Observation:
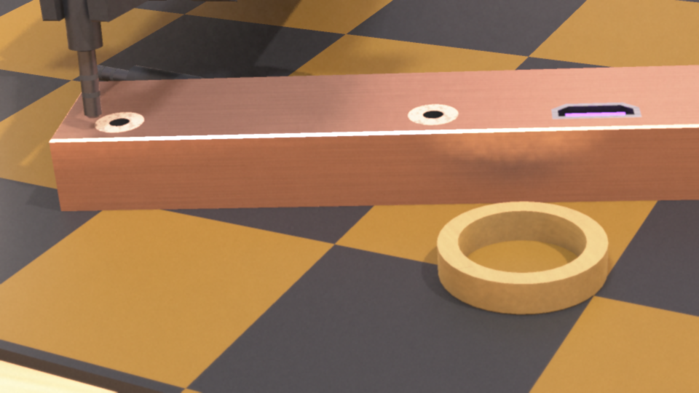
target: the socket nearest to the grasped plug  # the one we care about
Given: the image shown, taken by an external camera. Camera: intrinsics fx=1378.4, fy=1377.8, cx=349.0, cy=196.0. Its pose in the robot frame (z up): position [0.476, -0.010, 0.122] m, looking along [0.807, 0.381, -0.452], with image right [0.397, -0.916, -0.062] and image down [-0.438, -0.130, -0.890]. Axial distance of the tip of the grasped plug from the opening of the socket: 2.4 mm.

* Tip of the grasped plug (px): [93, 116]
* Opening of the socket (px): [119, 122]
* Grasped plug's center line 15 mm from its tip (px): [85, 41]
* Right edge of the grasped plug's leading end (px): [99, 115]
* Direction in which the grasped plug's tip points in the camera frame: [0.04, 0.93, 0.36]
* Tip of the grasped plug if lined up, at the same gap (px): [117, 111]
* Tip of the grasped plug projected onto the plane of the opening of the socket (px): [95, 127]
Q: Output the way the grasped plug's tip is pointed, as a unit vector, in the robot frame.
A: [-0.10, -0.02, -0.99]
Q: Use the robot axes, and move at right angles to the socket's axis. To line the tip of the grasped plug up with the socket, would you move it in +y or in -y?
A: -y
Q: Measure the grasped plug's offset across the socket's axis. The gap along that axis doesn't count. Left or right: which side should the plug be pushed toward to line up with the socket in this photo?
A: right
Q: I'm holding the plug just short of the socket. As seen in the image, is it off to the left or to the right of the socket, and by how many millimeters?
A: To the left, 5 mm
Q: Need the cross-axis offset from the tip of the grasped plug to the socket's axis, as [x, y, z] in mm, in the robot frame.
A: [3.6, -3.3, 0.0]
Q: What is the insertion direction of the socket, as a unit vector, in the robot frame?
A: [0.00, 0.00, -1.00]
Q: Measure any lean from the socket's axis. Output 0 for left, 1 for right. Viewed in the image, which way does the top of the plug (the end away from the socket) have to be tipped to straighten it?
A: 0
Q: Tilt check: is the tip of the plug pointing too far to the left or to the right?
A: left
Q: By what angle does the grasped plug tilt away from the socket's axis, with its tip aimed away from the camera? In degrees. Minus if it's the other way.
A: -6
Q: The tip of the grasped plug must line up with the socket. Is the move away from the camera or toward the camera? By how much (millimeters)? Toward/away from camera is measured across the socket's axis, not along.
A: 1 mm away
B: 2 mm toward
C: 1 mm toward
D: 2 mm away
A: A
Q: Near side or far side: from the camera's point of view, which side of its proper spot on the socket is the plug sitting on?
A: Near side
